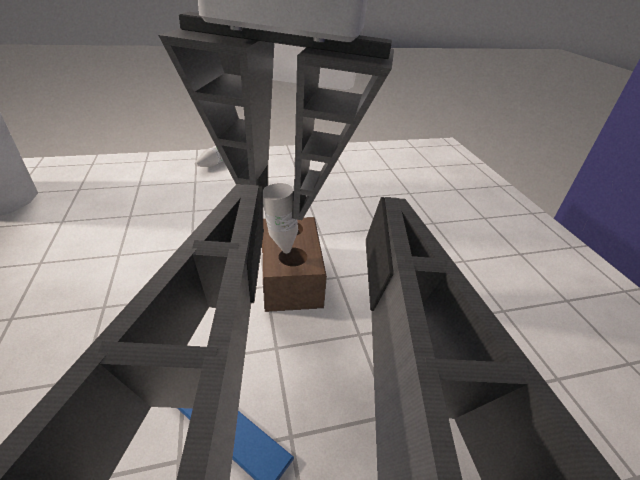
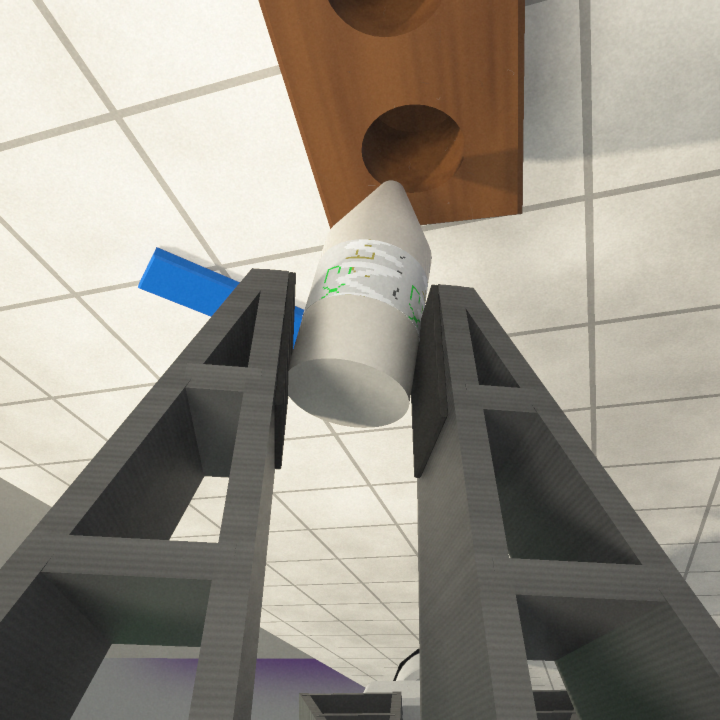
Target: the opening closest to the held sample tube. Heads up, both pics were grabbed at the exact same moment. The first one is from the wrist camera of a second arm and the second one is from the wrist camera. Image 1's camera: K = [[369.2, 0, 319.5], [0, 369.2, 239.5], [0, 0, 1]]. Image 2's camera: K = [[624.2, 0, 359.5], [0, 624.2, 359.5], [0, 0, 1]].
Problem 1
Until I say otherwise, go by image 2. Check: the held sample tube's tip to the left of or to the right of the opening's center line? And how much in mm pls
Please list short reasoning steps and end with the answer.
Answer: Tip at (392,190), opening at (413,151)
Gap along the axis ≈ 7.0 mm
Pushed straight in, it lands at (393,165)
Its miss has a component of 19.4 px left
Scale that way ≈ 5.5 px/mm
Offset = 19.4 / 5.5 = 3.5 mm
Final answer: 3.5 mm left

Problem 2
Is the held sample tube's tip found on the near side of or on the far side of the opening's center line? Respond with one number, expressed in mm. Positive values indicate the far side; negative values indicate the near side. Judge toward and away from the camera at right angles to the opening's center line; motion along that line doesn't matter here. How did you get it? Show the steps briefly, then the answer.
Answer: Image 2: tip at (392,190), opening at (413,151)
Image 1: tip at (286,251), opening at (292,256)
Let g be the gap along the axis, d the offset away from image 2's camera, and s the offset to the right in image 2
s ≈ -3.5 mm
In image 2 it looks 6.5 mm out along the axis: 0.59 g + 0.81 d + 0.02 s = 6.5
In image 1 it looks 3.5 mm out along the axis: 0.76 g - 0.65 d - 0.06 s = 3.5
Solving: g = 6.9 mm, d = 3.1 mm
Final answer: 3.1

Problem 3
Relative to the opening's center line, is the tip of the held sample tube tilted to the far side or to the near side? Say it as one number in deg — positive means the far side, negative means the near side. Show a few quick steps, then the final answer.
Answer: Tip at (392,190)
30 mm back along its center line: (362,321)
If it were straight, that would be at (386,321)
The difference has a component of 1.5 px to the far side
At about 4.22 px/mm, that's 1.5 / 4.22 = 0.4 mm
Its tail end leans asin(0.4 / 30) = 1° that way, so its tip points to the near side
Final answer: -1

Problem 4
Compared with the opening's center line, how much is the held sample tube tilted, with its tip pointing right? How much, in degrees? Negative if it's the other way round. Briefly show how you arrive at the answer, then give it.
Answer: Tip at (392,190)
30 mm back along its center line: (362,321)
If it were straight, that would be at (386,321)
The difference has a component of 24.2 px left
At about 6.65 px/mm, that's 24.2 / 6.65 = 3.6 mm
Its tail end leans asin(3.6 / 30) = 7° that way, so its tip points right
Final answer: 7
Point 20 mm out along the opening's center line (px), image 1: (293,231)
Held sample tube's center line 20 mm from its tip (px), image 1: (282,225)
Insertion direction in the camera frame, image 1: [-0.05, 0.78, 0.62]
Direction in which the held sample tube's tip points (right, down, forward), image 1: [0.07, 0.78, 0.62]
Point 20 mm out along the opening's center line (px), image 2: (412,228)
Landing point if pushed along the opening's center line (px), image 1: (286,259)

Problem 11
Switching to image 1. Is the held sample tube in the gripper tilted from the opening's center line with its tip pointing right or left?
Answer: Right

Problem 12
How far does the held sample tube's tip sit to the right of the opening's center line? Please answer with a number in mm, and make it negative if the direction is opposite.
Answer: -3.8
